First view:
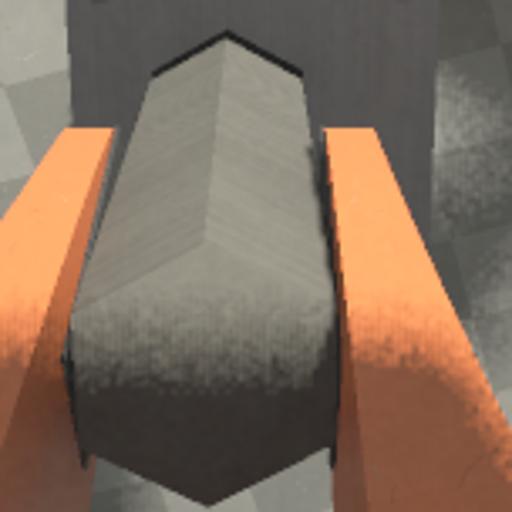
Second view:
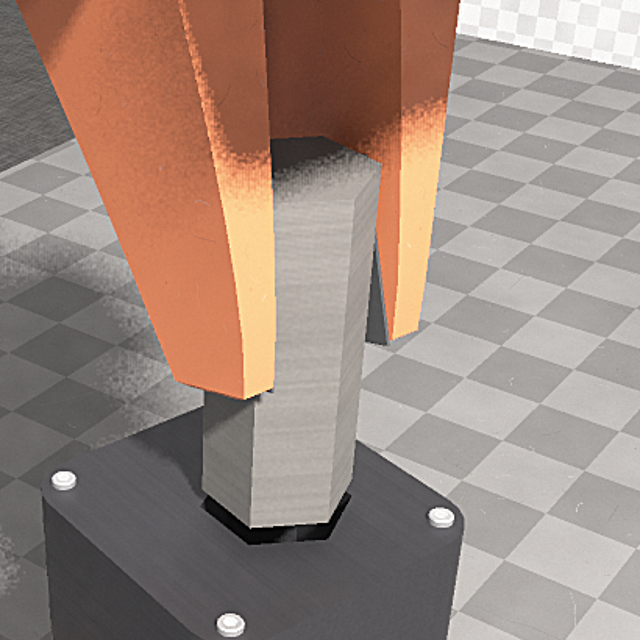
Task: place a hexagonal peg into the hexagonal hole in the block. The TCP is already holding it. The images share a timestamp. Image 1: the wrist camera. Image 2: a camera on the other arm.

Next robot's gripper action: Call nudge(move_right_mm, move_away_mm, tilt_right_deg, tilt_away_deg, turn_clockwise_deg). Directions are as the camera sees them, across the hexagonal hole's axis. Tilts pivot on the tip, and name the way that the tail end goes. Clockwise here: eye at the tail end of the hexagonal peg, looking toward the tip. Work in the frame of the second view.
nudge(0.0, 0.0, 0, 1, 0)

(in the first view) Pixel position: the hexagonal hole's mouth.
(228, 111)

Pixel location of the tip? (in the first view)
(226, 120)

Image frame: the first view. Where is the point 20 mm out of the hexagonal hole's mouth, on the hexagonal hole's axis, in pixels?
(221, 169)

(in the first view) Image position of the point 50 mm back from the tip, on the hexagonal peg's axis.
(210, 318)

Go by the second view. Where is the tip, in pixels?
(277, 484)

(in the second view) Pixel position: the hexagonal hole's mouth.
(276, 501)

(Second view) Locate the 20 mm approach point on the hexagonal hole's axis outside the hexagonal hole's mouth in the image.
(281, 405)

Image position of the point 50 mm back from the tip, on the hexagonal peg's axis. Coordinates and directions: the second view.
(291, 223)

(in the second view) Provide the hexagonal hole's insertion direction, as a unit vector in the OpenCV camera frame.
[0.02, 0.82, 0.58]

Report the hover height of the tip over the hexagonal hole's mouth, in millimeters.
3.7 mm

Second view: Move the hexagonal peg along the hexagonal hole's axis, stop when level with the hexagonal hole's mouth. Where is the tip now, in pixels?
(276, 501)

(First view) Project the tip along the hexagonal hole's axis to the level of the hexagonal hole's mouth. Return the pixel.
(227, 111)

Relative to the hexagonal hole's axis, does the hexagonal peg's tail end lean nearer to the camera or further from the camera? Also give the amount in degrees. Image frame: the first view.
Nearer, 1°
